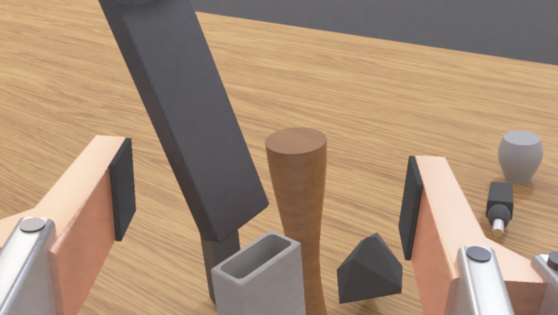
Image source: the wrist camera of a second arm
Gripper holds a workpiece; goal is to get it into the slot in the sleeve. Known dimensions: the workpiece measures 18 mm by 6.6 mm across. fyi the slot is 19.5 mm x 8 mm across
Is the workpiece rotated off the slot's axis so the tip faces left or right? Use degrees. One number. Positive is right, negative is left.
14

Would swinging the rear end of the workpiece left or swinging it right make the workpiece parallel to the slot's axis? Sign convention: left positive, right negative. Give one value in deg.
-14
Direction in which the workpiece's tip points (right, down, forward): [0.33, 0.88, 0.34]
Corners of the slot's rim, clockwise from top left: (217, 268), (271, 232), (293, 243), (239, 280)
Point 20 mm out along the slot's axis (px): (248, 186)
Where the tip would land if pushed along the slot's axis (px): (242, 264)
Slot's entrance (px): (256, 255)

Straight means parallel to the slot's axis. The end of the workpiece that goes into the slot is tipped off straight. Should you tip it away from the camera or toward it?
away

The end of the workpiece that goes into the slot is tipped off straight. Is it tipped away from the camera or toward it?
toward
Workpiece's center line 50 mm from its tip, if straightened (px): (211, 17)
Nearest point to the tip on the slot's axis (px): (251, 215)
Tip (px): (237, 223)
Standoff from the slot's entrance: 12 mm
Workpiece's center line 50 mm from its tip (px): (155, 24)

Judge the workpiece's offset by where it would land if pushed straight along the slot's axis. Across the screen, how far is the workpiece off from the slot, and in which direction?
4 mm to the left
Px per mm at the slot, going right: 4.0

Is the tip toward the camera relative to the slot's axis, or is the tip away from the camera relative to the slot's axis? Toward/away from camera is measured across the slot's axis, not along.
Toward

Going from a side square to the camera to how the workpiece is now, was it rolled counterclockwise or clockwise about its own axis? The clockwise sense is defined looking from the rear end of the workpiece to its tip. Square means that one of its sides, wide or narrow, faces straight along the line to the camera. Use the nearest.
Counterclockwise
